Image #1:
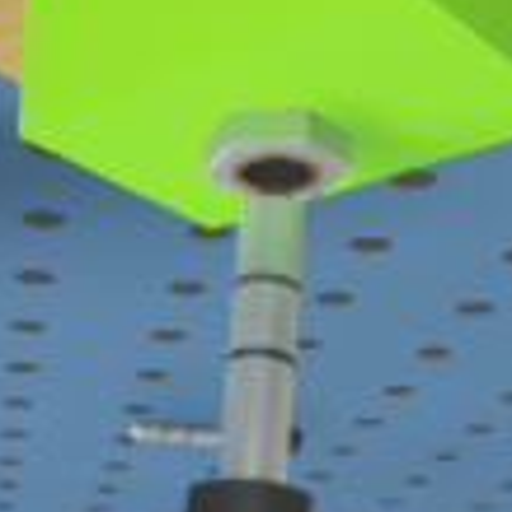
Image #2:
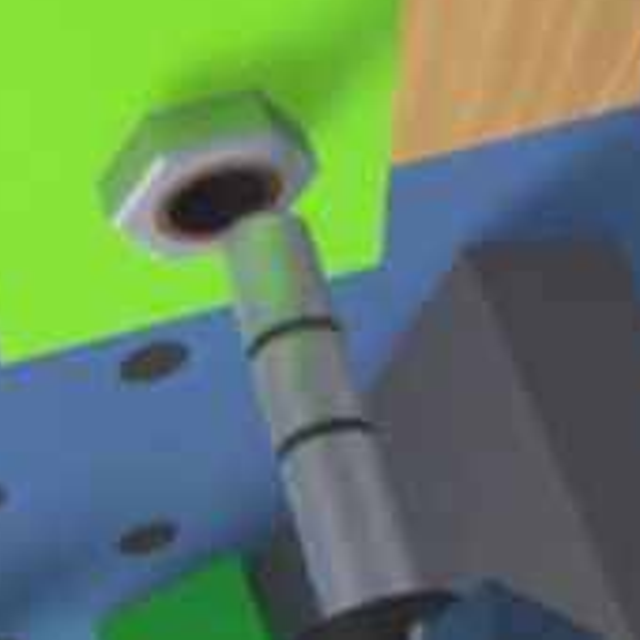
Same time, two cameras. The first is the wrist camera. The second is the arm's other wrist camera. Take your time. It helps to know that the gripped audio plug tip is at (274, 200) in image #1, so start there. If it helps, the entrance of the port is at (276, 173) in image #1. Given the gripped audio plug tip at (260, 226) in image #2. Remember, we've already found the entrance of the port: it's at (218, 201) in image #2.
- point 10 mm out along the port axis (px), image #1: (276, 270)
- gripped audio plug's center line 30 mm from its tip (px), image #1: (250, 495)
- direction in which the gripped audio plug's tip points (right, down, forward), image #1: [0.07, -0.95, 0.32]
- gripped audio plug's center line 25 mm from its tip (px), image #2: (359, 559)
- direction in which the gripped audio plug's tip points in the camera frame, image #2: [-0.29, -0.87, 0.39]
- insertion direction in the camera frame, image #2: [-0.35, -0.84, 0.41]
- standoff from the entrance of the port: 1.4 mm
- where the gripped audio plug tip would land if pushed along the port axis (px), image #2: (254, 210)
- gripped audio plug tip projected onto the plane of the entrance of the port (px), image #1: (274, 187)

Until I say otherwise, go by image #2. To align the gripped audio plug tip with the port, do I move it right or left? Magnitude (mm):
left, 2.0 mm

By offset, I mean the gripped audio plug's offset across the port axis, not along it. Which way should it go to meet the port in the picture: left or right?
Left

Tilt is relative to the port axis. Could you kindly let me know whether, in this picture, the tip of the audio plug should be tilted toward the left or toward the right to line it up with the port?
The tip should be tilted toward the left.

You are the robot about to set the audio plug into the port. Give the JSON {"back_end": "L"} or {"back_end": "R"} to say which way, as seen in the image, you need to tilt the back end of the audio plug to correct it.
{"back_end": "R"}

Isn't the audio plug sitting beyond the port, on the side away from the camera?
Yes

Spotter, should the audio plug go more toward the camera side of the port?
Yes
